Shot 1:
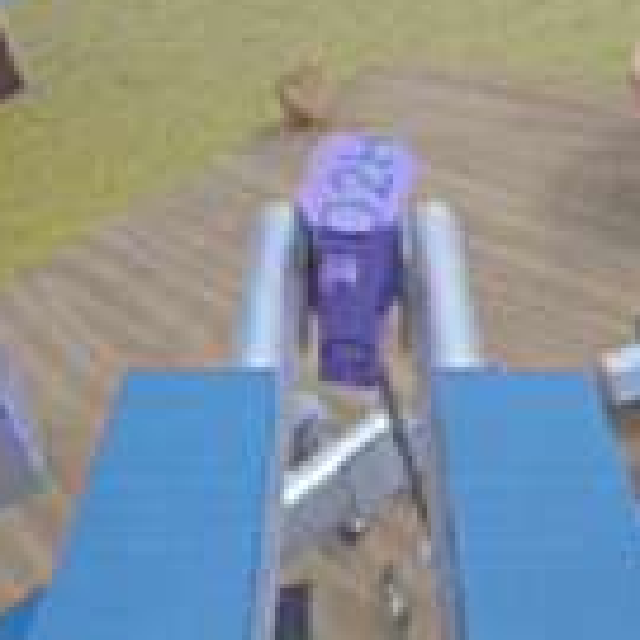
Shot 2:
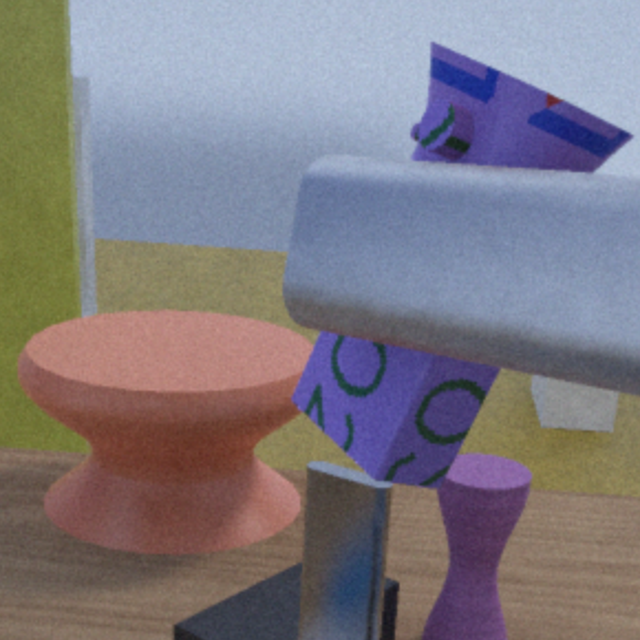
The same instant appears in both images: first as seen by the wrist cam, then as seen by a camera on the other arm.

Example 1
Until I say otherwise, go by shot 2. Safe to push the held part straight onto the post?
No. Tilt the held part's top 20° left and 2° closer to the camera, pivoting on its lower end. Turn it 25° counterclockwise, as seen from its top. Shift the held part 1.3 mm left and 4.0 mm farther from the camera. Then guide it straight on.
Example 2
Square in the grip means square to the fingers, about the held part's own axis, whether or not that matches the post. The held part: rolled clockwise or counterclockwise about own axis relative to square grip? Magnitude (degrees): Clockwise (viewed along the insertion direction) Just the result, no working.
Clockwise, 11°
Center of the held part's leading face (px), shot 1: (355, 345)
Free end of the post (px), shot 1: (373, 353)
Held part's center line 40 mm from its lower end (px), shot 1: (355, 183)
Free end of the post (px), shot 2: (349, 474)
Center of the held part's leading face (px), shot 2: (363, 444)
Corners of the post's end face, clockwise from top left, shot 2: (303, 466), (316, 459), (396, 482), (384, 489)
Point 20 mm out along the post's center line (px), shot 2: (360, 307)
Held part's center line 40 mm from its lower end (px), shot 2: (525, 98)
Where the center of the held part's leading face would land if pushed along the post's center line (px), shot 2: (359, 487)
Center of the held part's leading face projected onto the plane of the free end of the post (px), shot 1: (363, 368)
